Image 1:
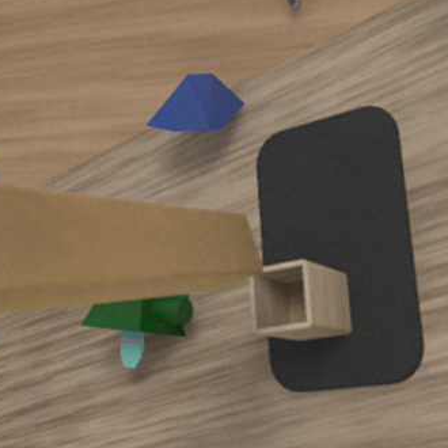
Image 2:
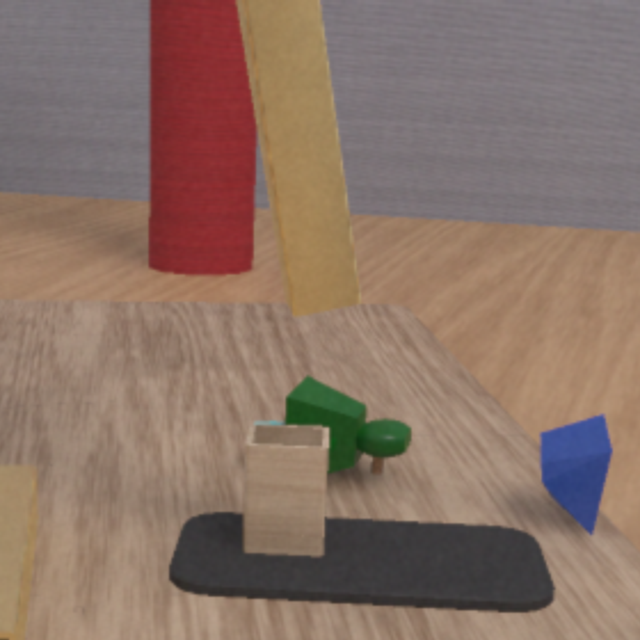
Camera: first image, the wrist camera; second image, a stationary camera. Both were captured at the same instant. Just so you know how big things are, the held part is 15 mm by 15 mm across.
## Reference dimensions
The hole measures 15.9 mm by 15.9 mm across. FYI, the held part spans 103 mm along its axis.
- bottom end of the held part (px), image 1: [227, 252]
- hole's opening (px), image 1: [279, 297]
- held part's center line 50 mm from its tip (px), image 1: [112, 252]
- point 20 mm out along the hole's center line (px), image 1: [240, 288]
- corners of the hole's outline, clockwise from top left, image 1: [253, 273], [302, 264], [307, 322], [256, 329]
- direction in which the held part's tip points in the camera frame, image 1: [0.39, 0.00, 0.92]
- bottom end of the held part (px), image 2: [322, 300]
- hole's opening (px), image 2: [288, 435]
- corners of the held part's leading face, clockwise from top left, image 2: [284, 297], [350, 284], [362, 303], [294, 317]
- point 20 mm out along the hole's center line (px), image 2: [291, 350]
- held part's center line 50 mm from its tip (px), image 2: [287, 66]
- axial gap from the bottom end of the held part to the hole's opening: 32.2 mm
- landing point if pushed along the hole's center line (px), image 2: [315, 442]
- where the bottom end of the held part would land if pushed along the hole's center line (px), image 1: [292, 271]
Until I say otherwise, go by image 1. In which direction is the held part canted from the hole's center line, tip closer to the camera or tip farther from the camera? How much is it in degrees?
farther, 11 deg
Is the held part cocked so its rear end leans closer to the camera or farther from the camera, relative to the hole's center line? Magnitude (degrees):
closer, 11 deg
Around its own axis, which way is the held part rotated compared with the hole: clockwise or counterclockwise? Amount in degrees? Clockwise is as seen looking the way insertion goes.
counterclockwise, 10 deg
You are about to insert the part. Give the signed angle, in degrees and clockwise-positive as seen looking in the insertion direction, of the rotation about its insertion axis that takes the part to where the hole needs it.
+10°
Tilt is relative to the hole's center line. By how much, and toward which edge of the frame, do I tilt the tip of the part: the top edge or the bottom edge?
7° toward the bottom edge
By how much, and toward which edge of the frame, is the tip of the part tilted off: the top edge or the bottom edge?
7° toward the top edge
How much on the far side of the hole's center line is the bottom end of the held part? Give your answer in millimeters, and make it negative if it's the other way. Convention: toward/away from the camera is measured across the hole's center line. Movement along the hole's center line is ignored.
-1.9
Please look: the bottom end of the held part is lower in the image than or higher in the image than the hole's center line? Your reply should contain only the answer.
higher
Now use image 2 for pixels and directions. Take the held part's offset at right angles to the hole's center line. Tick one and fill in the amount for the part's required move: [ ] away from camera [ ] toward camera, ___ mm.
Away from camera, 4.7 mm
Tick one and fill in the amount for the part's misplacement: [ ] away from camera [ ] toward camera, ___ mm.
Toward camera, 4.7 mm
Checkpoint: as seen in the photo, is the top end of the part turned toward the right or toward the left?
left
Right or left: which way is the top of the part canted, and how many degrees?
Left, 11 degrees
